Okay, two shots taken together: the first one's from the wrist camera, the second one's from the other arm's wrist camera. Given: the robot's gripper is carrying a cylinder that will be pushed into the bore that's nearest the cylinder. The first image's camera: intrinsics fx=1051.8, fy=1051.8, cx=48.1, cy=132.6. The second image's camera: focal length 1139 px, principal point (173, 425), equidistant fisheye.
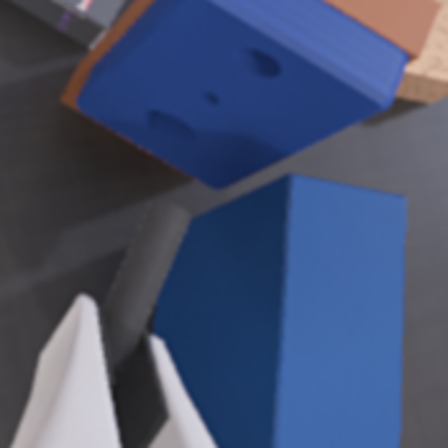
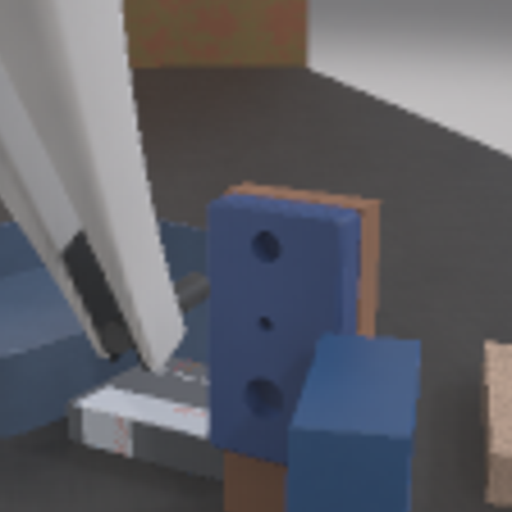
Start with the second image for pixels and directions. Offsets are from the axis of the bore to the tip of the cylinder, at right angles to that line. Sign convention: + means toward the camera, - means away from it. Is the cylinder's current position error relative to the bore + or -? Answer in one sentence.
The error is -.
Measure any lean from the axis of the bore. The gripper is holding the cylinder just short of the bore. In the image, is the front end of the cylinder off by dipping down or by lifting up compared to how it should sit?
up
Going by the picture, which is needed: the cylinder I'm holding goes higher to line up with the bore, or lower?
higher
